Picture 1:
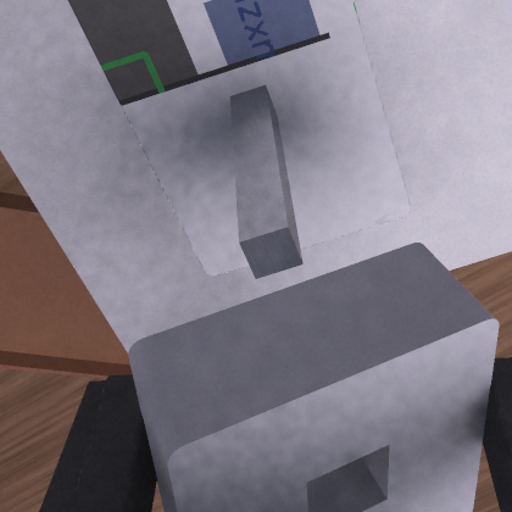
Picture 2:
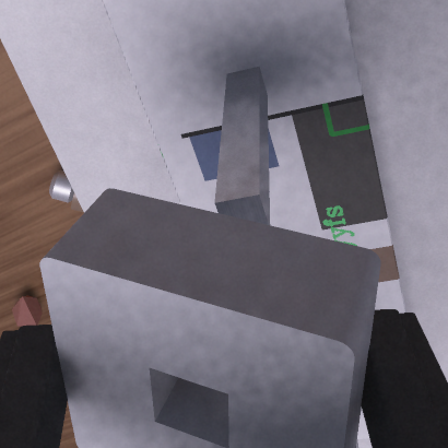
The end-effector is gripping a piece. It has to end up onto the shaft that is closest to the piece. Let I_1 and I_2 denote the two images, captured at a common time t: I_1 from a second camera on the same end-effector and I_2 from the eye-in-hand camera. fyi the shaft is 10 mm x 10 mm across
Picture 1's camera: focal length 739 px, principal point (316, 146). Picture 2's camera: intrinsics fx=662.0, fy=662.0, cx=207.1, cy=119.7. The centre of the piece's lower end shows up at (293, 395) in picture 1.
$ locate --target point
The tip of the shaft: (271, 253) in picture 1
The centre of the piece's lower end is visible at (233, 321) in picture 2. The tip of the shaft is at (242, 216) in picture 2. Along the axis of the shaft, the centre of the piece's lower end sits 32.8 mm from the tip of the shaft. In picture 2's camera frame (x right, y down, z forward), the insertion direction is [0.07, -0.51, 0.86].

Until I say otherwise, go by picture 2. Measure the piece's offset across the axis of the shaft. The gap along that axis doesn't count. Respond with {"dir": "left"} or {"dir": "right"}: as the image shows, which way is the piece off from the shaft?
{"dir": "left"}
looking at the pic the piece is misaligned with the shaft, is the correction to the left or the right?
to the right
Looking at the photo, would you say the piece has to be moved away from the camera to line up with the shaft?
Yes
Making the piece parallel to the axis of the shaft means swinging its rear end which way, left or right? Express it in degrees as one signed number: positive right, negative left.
19
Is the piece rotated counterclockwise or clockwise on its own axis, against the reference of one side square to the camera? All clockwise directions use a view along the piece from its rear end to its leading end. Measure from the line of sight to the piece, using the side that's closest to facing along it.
counterclockwise
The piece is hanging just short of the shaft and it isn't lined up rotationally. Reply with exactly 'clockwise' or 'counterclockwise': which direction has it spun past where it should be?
clockwise
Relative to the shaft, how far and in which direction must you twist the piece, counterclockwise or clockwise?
Twist it 15° counterclockwise.
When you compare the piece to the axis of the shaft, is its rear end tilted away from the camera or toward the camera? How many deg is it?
0 degrees
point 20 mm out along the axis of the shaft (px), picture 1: (280, 326)
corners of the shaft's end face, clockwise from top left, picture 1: (238, 242), (288, 226), (303, 264), (255, 279)
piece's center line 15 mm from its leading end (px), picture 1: (336, 470)
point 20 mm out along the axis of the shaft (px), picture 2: (240, 281)
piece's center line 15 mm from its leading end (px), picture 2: (199, 389)
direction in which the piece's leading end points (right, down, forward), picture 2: [0.39, -0.47, 0.79]
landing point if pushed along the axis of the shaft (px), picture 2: (238, 205)
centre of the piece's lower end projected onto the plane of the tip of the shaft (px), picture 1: (277, 264)
